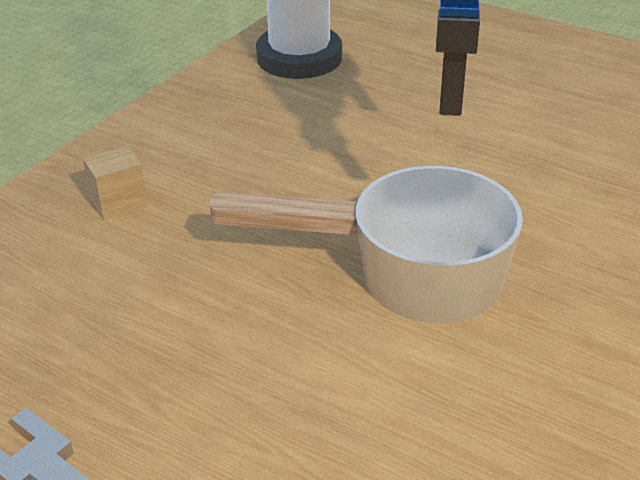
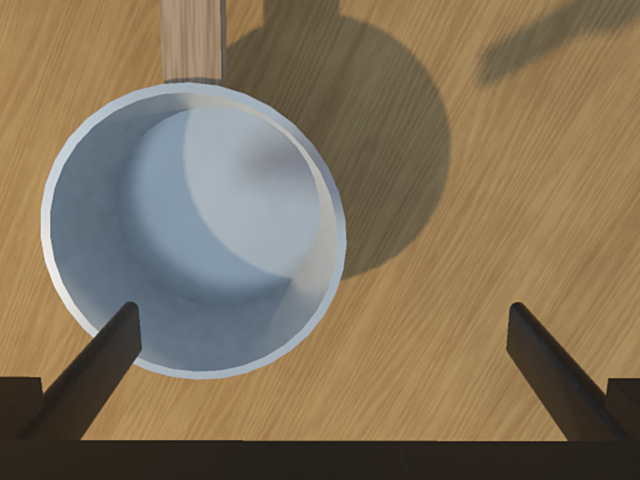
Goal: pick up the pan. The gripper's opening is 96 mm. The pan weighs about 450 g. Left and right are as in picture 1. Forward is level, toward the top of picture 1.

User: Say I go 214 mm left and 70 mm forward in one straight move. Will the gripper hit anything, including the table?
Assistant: No
